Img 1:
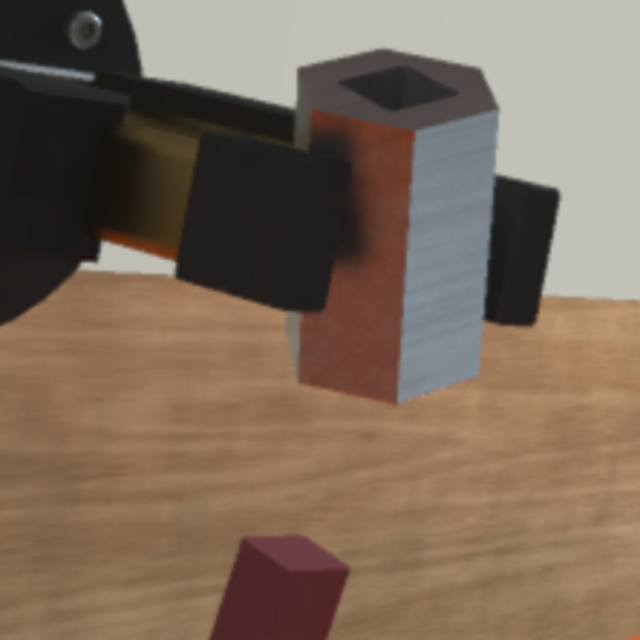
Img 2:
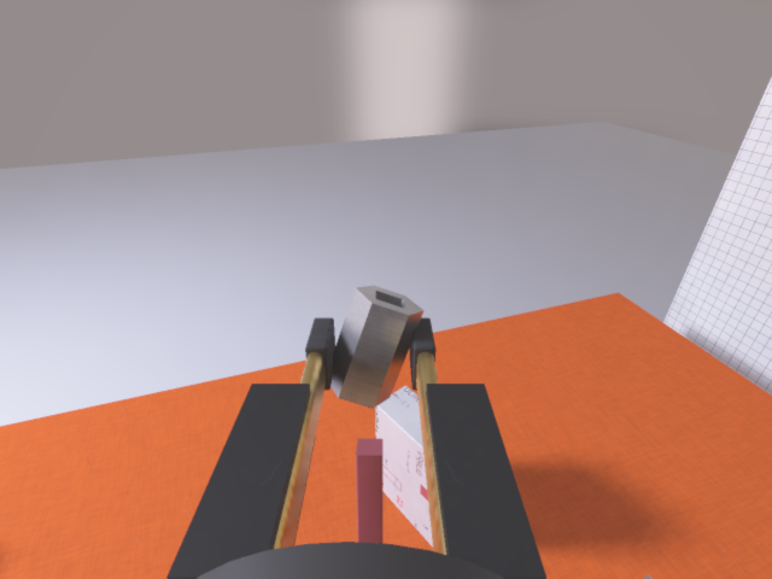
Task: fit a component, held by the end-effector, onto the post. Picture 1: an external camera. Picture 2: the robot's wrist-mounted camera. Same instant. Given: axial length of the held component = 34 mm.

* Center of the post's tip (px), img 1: (296, 552)
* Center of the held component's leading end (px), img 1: (381, 356)
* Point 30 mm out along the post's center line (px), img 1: (375, 313)
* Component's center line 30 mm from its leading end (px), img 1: (396, 121)
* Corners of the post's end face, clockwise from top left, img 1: (239, 536), (303, 535), (353, 569), (289, 571)
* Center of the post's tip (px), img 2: (369, 446)
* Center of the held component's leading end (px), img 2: (357, 388)
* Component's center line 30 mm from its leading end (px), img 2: (386, 310)
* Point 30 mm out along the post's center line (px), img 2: (369, 372)
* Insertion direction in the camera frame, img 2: [0.00, 0.96, 0.28]
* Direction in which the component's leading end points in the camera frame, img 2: [-0.33, 0.91, 0.25]
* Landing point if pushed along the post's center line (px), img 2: (358, 448)
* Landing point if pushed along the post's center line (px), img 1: (318, 548)
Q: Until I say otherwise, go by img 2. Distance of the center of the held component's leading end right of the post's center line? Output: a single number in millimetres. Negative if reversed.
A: -4.1
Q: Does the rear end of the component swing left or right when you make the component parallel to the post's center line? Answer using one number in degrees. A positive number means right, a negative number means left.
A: -19
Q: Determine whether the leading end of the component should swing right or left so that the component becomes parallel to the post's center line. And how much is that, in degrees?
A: Right, 19°
